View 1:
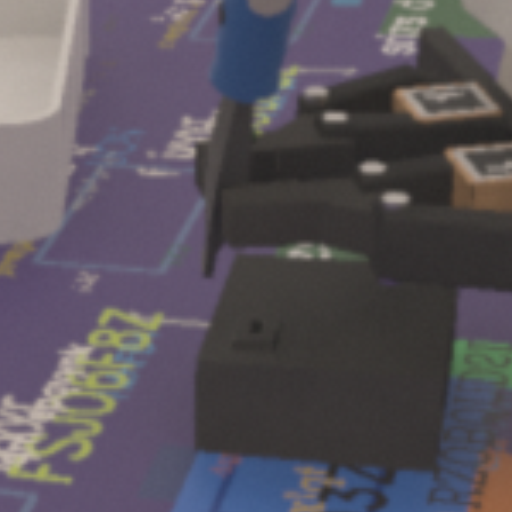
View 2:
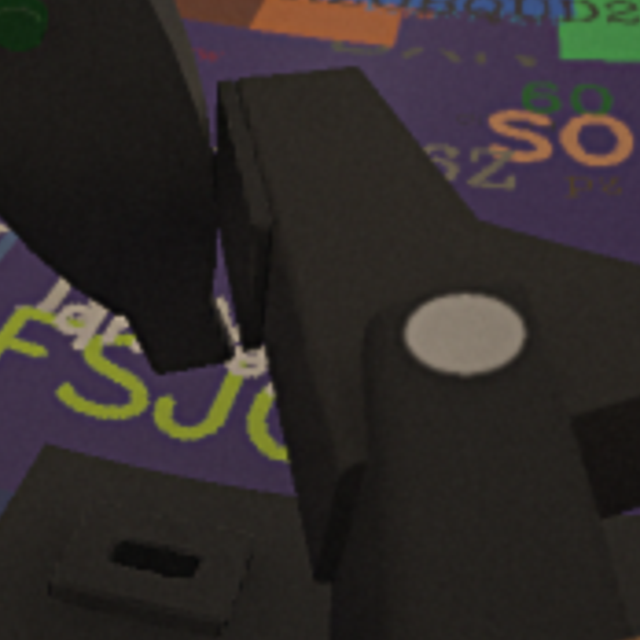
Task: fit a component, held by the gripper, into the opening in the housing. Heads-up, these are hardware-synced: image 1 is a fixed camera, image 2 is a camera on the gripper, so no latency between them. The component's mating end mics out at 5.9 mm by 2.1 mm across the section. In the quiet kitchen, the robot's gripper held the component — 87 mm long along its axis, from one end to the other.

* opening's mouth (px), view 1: x=256, y=326
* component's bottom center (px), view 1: x=206, y=268
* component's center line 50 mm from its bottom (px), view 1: x=245, y=72
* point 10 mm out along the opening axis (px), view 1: x=258, y=282
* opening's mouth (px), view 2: x=154, y=558
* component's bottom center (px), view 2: x=194, y=358
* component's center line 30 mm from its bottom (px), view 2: x=55, y=55
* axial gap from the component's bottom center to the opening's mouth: 12.9 mm
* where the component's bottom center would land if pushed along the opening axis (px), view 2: x=181, y=458
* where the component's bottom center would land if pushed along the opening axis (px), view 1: x=205, y=325
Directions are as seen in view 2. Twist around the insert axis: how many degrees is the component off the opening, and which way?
16°, counterclockwise
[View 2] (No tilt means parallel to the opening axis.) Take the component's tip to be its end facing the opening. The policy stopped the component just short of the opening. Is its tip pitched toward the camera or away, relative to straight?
Its tip is pitched away from the camera.
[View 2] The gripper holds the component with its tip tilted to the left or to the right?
The tip is tilted to the right.
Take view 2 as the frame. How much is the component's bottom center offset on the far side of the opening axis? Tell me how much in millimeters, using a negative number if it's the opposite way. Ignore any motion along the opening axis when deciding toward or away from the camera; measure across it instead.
10.4
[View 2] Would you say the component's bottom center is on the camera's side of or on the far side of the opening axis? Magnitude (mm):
far side, 10.4 mm
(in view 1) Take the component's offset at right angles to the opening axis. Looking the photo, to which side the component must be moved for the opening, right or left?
Right
